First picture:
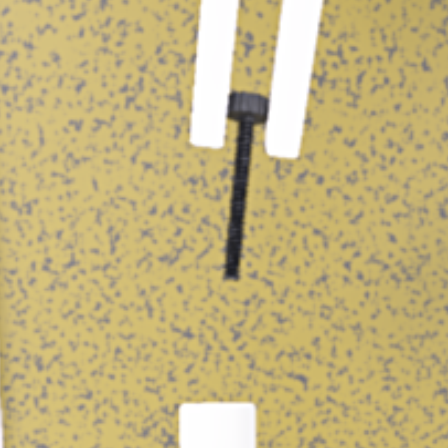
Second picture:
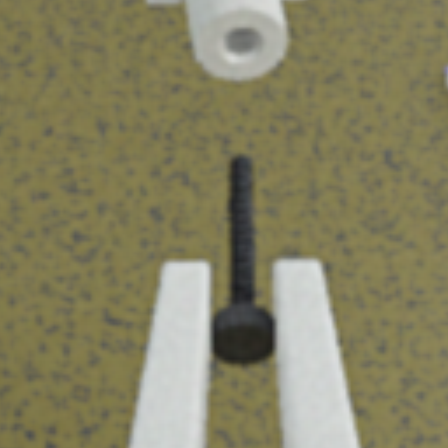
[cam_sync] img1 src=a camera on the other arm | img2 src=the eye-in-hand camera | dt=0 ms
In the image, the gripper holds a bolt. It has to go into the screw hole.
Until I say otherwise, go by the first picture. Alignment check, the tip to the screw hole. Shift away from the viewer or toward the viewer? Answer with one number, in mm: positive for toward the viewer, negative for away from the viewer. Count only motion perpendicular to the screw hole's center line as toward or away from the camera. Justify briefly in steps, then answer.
The first picture: tip at (230, 279), screw hole at (217, 404)
The second picture: tip at (240, 162), screw hole at (241, 45)
Let g be the gap along the axis, d the offset away from the first picture's camera, and s the offset to the right in the first picture
s ≈ 2.5 mm
In the first picture it looks 19.8 mm out along the axis: 1.0 g + 0.02 d = 19.8
In the second picture it looks 13.3 mm out along the axis: 0.63 g + 0.76 d - 0.15 s = 13.3
Solving: g = 19.8 mm, d = 1.6 mm
Answer: +1.6

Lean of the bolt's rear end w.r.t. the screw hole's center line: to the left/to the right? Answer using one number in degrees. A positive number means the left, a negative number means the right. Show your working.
Tip at (230, 279)
20 mm back along its center line: (243, 150)
If it were straight, that would be at (228, 149)
The difference has a component of 15.0 px to the right
At about 6.33 px/mm, that's 15.0 / 6.33 = 2.4 mm
Its rear end leans asin(2.4 / 20) = 7° that way, so its tip points to the left
Answer: -7

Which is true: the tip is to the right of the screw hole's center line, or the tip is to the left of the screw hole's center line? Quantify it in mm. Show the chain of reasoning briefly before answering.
Tip at (230, 279), screw hole at (217, 404)
Gap along the axis ≈ 19.8 mm
Pushed straight in, it lands at (233, 404)
Its miss has a component of 15.5 px to the right
Scale that way ≈ 6.14 px/mm
Offset = 15.5 / 6.14 = 2.5 mm
Answer: right, 2.5 mm
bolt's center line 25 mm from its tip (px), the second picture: (242, 325)
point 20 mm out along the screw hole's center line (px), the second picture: (263, 152)
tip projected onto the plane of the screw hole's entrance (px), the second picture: (221, 55)
